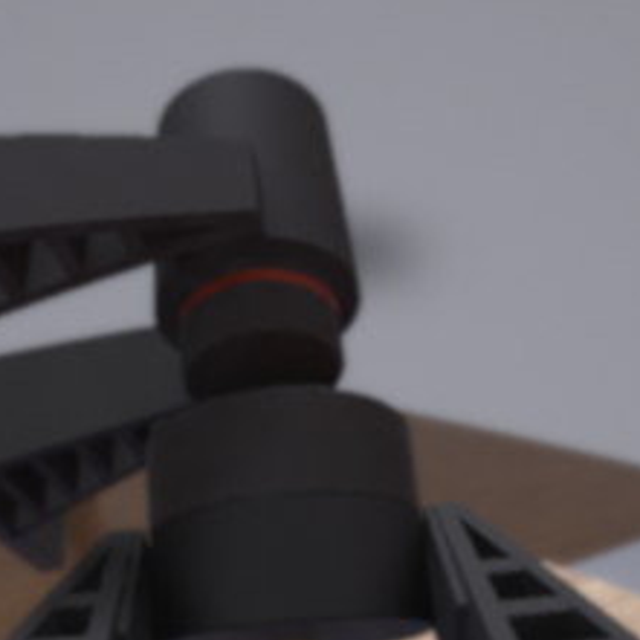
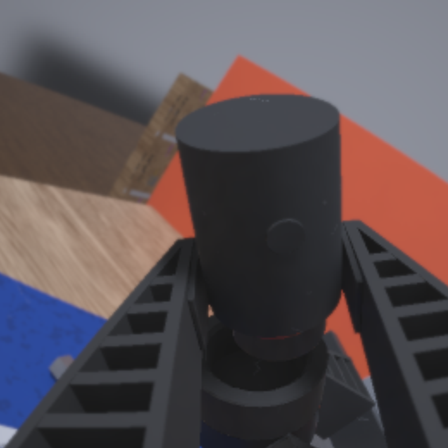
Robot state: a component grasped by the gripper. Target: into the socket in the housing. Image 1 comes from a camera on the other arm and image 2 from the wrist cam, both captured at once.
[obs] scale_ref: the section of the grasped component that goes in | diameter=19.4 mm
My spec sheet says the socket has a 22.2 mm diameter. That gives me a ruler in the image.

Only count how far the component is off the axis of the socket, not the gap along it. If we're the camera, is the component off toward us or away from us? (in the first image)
toward us
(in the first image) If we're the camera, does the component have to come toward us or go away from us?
away from us
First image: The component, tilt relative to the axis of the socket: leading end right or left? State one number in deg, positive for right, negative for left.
1.1
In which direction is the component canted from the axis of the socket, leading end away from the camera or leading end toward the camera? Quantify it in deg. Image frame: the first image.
toward, 8.4°
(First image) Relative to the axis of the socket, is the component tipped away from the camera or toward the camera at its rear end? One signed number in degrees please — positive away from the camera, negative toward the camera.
8.4
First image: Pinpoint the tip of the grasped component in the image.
x=264, y=378
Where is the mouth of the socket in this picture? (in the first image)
x=278, y=442
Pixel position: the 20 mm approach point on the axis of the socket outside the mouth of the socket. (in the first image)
x=267, y=298
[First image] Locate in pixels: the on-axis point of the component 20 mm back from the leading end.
x=252, y=254
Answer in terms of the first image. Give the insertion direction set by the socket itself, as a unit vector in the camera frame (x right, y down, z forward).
[0.09, 0.96, -0.27]
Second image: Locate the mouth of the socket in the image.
x=256, y=349
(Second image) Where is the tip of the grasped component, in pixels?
x=279, y=328
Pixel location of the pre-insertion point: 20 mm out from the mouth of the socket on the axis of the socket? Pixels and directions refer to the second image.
x=259, y=273
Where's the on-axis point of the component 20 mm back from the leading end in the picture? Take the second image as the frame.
x=270, y=249
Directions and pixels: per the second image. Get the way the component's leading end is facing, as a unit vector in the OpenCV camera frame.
[0.08, 0.83, 0.55]
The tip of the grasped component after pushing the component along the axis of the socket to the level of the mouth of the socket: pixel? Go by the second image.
x=277, y=350
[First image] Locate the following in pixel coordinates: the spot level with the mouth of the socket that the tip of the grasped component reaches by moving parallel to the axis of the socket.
x=268, y=428
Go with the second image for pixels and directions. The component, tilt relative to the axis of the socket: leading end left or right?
right
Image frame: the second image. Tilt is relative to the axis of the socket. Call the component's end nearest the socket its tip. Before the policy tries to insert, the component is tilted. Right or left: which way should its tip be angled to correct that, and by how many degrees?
Left, 7.7 degrees
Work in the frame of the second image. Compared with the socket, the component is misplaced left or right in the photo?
Right
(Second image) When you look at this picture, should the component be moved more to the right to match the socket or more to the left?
left
